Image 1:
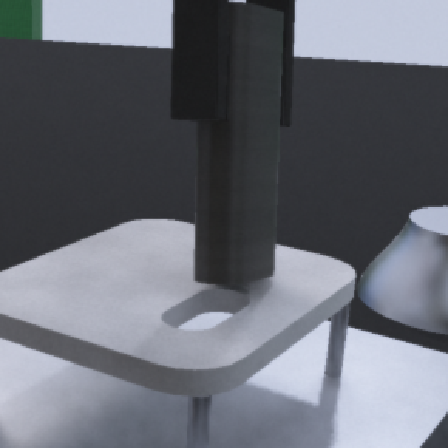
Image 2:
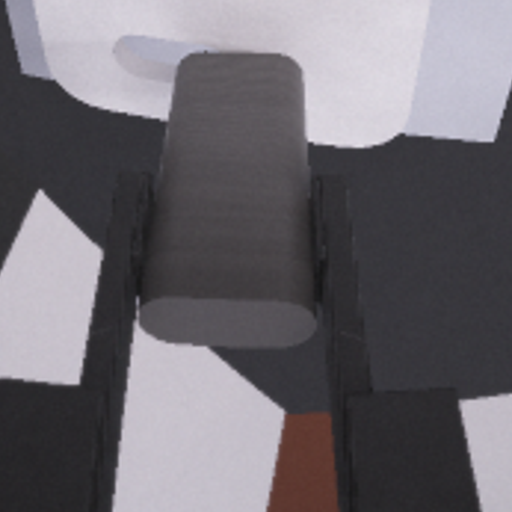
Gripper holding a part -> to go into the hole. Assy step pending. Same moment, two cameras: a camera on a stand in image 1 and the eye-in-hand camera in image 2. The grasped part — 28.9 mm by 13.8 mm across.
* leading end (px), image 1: (235, 277)
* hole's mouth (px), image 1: (206, 308)
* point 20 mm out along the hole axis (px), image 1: (211, 231)
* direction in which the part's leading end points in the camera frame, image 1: [-0.03, 0.99, 0.16]
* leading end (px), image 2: (239, 76)
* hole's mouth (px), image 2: (172, 62)
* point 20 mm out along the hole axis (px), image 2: (147, 124)
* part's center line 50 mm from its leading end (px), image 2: (230, 244)
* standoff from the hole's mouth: 3 mm
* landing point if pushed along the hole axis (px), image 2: (242, 68)
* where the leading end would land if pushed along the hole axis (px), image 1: (234, 287)
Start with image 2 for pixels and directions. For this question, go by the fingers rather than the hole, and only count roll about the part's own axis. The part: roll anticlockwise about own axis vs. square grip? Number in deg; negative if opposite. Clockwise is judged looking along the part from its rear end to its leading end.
0
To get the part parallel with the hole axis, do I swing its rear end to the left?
yes
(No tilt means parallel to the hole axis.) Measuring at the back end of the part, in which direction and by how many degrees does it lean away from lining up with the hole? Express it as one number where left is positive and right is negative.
-7°
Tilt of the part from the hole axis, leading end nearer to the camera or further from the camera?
further
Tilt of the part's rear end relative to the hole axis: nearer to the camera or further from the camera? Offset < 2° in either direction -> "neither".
nearer
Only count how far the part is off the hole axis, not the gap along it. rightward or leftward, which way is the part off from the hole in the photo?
rightward
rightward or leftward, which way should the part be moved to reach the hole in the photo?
leftward
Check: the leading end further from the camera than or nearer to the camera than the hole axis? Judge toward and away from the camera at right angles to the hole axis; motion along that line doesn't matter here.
nearer
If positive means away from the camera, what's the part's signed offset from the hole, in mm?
-6 mm
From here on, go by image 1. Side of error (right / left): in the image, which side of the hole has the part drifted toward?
Right
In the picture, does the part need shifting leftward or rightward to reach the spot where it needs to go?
It needs shifting leftward.
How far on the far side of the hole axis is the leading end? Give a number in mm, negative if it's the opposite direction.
15
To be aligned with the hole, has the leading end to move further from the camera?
no
